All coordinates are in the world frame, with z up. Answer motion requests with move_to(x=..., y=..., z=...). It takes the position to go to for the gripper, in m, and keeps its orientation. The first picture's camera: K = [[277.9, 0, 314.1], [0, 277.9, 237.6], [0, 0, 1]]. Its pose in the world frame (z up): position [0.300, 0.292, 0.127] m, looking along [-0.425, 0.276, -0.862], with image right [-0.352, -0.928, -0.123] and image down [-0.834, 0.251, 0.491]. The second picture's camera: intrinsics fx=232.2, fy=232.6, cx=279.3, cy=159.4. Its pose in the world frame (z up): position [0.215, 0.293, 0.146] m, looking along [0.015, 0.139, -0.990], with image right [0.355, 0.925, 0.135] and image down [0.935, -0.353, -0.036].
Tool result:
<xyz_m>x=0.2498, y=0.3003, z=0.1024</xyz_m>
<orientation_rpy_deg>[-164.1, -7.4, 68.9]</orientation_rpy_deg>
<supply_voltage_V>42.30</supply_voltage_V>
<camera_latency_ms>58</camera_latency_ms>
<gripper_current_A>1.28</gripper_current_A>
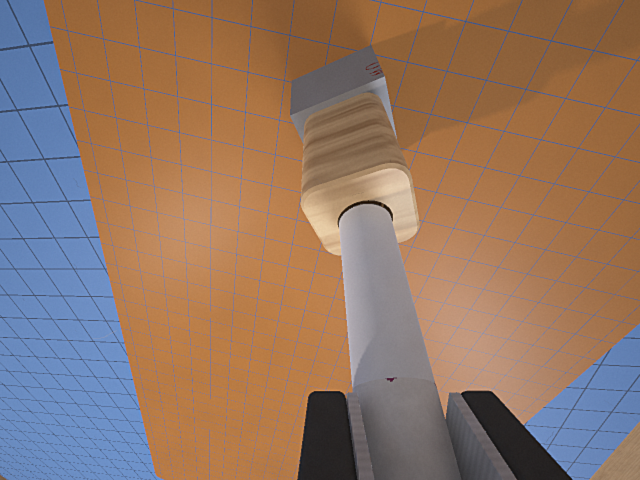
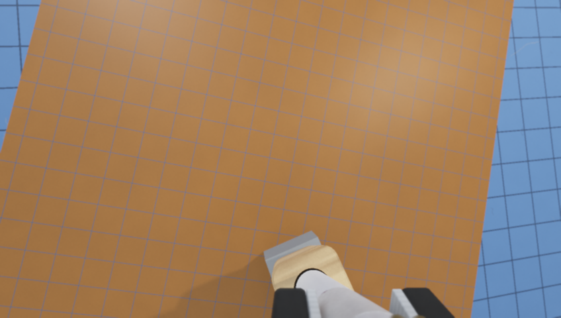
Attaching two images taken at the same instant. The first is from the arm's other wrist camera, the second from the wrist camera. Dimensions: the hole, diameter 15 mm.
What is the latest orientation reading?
[-164.1, -7.4, 68.9]
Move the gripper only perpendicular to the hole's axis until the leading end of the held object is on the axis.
move_to(x=0.2496, y=0.3002, z=0.1023)
